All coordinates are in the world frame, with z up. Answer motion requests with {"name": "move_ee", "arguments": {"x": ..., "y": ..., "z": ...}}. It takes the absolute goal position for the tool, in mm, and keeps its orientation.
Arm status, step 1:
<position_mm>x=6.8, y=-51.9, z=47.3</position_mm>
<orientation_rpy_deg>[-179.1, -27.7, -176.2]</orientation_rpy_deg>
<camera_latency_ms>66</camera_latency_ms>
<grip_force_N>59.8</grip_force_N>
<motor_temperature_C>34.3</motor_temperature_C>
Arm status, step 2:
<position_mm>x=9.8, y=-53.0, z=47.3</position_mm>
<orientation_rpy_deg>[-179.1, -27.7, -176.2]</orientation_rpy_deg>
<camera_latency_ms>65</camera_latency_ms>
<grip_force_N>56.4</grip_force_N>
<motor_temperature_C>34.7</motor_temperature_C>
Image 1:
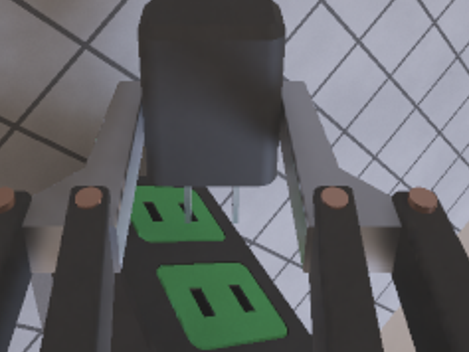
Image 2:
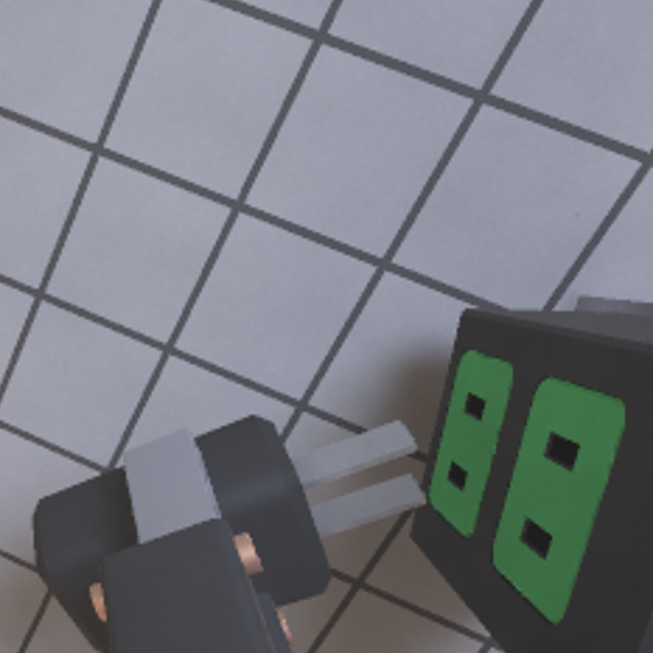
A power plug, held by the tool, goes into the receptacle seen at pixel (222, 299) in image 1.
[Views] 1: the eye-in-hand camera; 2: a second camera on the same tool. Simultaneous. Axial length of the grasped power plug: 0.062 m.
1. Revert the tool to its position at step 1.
{"name": "move_ee", "arguments": {"x": 6.8, "y": -51.9, "z": 47.3}}

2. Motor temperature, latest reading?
34.7 C
